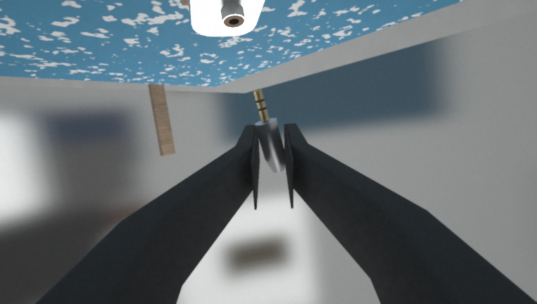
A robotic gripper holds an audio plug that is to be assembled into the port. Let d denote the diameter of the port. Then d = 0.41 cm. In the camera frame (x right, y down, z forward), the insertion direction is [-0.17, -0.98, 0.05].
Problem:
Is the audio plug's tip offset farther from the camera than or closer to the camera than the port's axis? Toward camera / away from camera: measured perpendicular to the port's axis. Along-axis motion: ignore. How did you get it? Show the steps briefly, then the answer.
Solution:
Tip at (257, 89), port at (234, 21)
Gap along the axis ≈ 26.9 mm
Pushed straight in, it lands at (246, 26)
Its miss has a component of 7.0 px farther from the camera
Scale that way ≈ 1.42 px/mm
Offset = 7.0 / 1.42 = 4.9 mm
So: Farther

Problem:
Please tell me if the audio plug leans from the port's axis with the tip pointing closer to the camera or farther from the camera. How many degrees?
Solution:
22 degrees closer

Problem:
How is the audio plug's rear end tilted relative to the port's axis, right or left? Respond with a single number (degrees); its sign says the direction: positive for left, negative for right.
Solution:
-6
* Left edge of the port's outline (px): (228, 22)
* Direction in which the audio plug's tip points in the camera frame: [-0.24, -0.91, -0.33]
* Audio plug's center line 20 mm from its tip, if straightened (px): (265, 136)
